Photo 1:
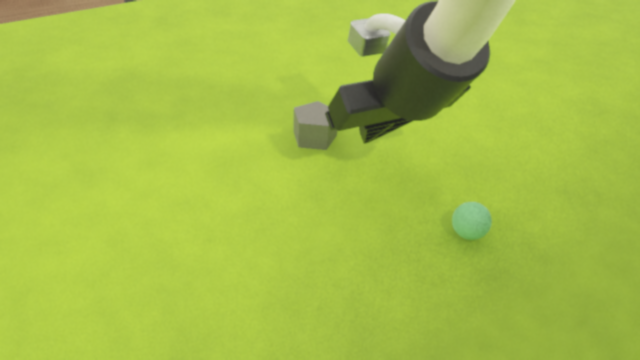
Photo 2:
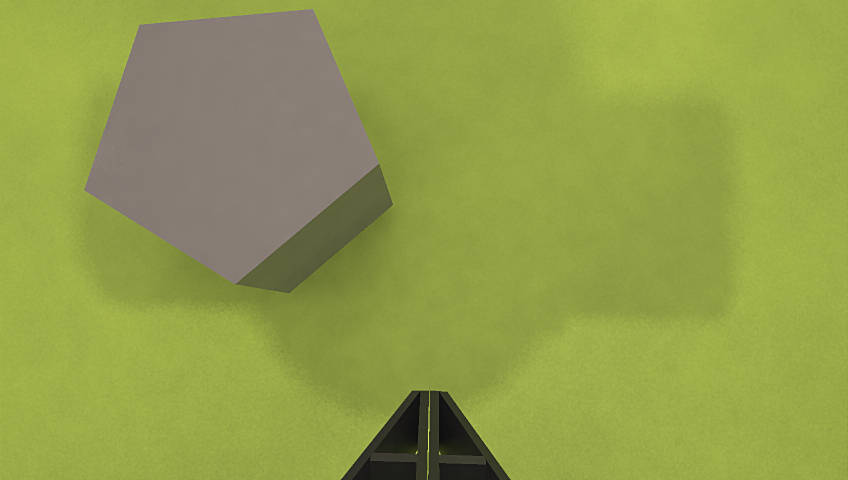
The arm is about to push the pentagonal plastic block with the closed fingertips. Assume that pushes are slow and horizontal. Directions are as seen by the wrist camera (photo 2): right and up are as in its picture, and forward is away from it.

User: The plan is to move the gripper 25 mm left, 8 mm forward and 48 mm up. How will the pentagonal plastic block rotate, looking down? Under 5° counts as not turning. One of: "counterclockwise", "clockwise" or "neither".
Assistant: counterclockwise
